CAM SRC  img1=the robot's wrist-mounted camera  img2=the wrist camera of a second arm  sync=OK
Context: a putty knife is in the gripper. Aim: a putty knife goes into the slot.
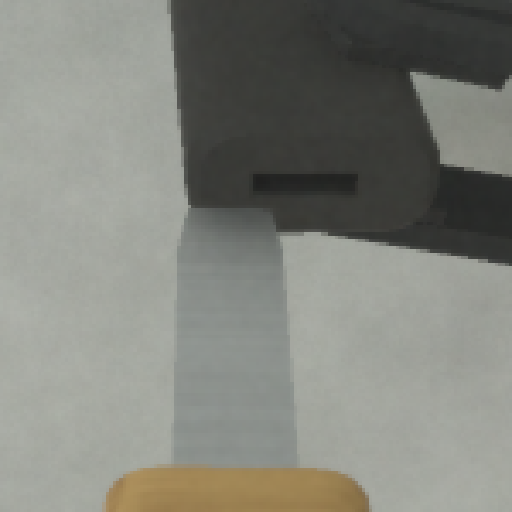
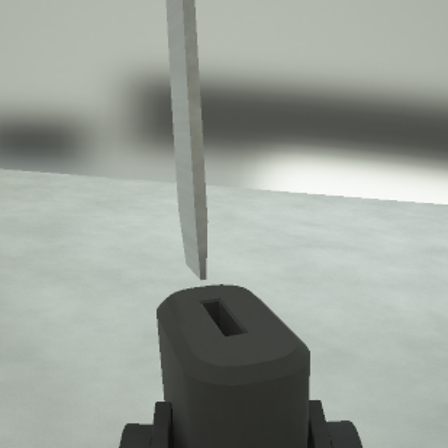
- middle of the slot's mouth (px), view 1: [305, 184]
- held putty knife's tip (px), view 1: [229, 211]
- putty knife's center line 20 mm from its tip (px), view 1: [231, 326]
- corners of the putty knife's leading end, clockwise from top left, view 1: [188, 207], [270, 209], [270, 215], [188, 214]
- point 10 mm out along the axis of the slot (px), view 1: [316, 236]
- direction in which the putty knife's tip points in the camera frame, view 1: [0.00, -0.74, 0.67]
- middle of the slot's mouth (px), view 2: [221, 315]
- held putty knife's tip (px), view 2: [195, 271]
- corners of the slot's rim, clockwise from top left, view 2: [201, 301], [218, 299], [245, 332], [225, 335]
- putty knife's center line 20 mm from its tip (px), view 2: [186, 126]
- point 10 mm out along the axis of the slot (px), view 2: [218, 240]
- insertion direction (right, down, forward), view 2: [0.05, 0.98, 0.19]
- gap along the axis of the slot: 3.4 mm
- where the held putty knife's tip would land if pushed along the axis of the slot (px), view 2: [197, 294]
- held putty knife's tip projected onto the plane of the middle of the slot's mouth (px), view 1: [226, 194]
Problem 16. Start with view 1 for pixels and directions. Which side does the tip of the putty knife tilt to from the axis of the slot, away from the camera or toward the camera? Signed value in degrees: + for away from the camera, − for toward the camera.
1
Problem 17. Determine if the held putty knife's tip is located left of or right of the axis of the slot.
left
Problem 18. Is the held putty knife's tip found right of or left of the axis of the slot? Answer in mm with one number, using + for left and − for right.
8.5
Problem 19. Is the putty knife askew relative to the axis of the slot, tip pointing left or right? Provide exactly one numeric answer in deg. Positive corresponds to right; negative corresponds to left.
3
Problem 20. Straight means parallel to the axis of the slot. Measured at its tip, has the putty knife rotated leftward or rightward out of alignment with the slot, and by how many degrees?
Rightward, 3°
